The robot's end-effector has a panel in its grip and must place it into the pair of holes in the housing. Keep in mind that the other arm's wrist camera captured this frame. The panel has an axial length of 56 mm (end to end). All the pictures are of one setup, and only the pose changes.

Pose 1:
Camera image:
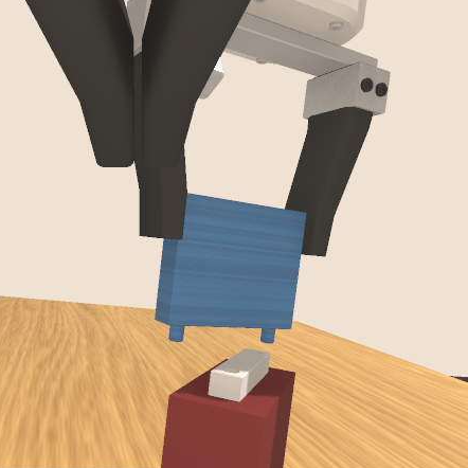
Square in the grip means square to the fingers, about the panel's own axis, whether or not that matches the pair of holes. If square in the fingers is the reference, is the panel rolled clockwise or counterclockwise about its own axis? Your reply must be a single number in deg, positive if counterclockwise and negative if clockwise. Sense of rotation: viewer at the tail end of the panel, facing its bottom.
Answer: +1
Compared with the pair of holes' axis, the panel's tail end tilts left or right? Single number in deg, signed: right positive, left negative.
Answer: 0
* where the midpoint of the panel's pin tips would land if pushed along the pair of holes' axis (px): (221, 357)
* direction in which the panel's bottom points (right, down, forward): [-0.11, 0.99, 0.07]

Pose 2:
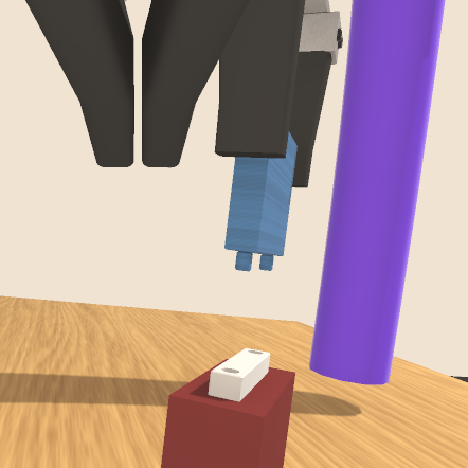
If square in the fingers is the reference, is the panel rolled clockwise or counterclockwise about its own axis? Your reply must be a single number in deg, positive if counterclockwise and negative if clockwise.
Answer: 0
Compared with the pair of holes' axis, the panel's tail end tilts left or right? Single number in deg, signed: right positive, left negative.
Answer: 0
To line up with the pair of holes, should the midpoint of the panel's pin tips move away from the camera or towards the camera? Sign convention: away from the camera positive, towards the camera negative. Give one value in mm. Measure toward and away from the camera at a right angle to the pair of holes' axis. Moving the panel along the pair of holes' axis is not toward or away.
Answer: 0.0
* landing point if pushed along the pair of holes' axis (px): (244, 360)
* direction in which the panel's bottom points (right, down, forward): [-0.11, 0.99, 0.07]

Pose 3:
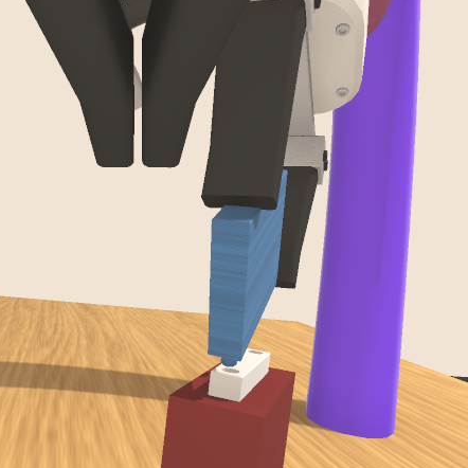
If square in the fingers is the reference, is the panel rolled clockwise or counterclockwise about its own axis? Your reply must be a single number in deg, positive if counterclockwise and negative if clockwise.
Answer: +3
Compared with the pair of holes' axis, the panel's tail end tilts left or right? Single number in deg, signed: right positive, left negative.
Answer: -3
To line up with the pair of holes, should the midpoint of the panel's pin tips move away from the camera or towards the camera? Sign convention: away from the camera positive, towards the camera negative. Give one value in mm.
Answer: +7.2
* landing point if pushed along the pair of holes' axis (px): (240, 363)
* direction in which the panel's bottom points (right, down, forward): [0.03, 0.89, 0.46]

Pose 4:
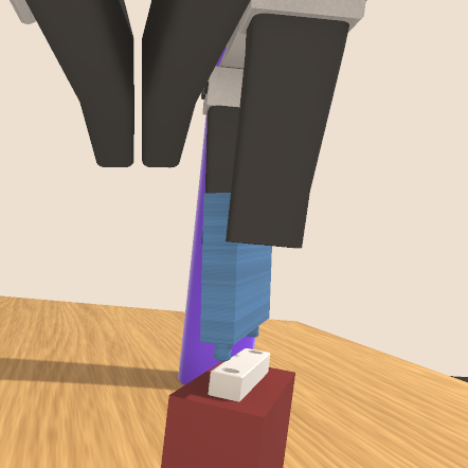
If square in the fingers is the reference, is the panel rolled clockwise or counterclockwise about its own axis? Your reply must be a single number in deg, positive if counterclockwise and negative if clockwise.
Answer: -25
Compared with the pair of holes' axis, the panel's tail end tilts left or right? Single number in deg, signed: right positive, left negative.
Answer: -5
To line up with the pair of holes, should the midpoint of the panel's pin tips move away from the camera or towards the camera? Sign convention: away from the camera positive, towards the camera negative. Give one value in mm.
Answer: +10.7
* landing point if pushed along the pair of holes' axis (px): (236, 364)
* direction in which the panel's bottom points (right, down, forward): [-0.01, 1.00, 0.10]

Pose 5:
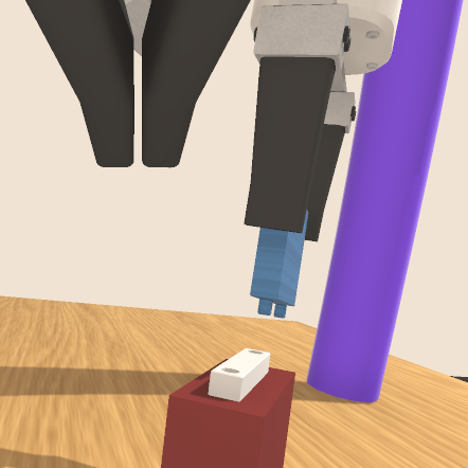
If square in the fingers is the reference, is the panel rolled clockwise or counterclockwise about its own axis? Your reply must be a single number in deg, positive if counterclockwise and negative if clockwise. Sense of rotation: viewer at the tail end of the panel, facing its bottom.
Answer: 0
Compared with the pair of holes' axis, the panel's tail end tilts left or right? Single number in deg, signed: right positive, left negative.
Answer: +1
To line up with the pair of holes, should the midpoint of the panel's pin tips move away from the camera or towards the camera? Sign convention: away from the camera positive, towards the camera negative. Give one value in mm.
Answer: -33.6
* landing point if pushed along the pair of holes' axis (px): (268, 349)
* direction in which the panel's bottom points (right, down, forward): [-0.16, 0.99, -0.03]

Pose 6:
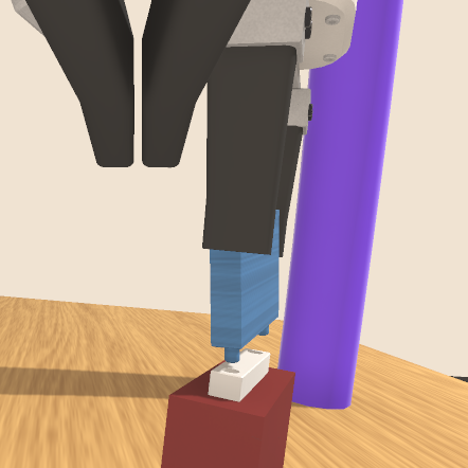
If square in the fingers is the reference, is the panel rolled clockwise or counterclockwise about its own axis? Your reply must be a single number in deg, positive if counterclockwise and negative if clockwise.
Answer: -9
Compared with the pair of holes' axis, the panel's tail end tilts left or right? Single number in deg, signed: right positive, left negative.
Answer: -7
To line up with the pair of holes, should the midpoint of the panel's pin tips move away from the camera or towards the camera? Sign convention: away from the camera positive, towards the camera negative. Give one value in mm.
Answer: -6.7
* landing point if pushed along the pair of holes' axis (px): (247, 357)
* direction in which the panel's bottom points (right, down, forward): [0.03, 0.99, 0.14]

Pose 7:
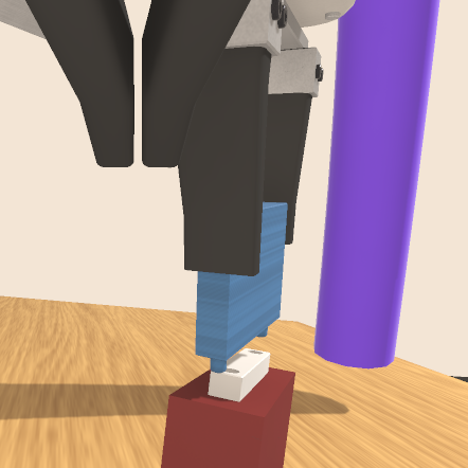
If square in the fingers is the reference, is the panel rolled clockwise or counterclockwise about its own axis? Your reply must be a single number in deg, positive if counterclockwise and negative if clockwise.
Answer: -7
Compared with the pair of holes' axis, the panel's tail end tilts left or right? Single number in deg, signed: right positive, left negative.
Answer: -4
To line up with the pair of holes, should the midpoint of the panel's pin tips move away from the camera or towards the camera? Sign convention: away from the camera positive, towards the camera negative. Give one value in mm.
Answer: +6.5
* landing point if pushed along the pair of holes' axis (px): (239, 363)
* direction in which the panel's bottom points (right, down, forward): [-0.01, 0.97, 0.23]

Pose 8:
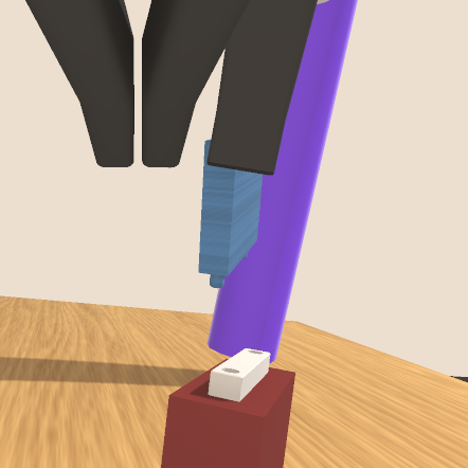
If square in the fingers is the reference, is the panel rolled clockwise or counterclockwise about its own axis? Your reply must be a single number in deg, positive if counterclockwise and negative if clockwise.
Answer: -14
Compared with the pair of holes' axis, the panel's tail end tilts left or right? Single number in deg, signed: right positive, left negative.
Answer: -2
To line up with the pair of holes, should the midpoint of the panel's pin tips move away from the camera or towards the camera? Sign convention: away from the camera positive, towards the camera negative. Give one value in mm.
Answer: -16.3
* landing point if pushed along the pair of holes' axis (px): (220, 349)
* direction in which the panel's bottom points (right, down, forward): [-0.01, 0.94, 0.33]
